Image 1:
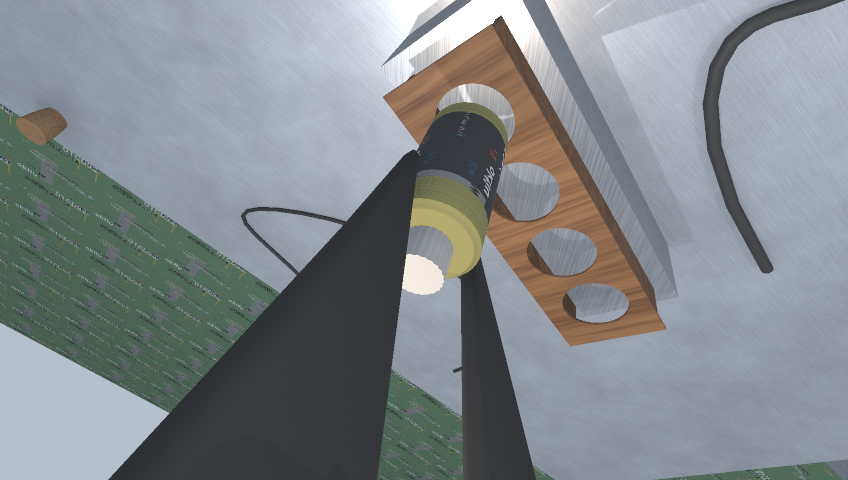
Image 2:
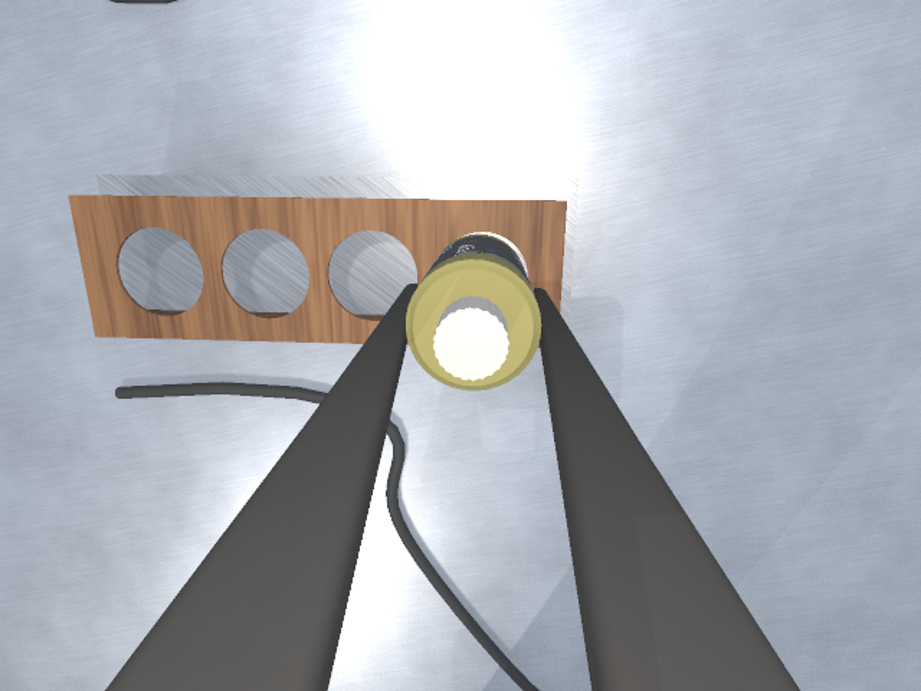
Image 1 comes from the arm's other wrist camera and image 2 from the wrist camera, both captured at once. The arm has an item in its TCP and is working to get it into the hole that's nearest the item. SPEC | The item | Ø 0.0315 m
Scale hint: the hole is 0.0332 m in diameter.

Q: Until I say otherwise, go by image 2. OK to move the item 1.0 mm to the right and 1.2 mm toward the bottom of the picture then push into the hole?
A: Yes. It's already straight, so go ahead.
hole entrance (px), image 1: (474, 123)
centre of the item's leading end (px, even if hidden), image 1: (468, 137)
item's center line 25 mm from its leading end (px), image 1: (455, 171)
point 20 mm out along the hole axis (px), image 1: (464, 147)
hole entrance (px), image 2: (481, 278)
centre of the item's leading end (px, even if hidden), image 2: (478, 280)
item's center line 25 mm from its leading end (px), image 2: (476, 294)
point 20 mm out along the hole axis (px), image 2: (480, 289)
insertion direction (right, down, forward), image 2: [0.06, -0.29, 0.96]
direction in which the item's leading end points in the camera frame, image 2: [0.05, -0.29, 0.96]
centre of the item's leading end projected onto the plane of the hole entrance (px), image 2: (479, 275)
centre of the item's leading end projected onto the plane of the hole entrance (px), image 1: (473, 126)
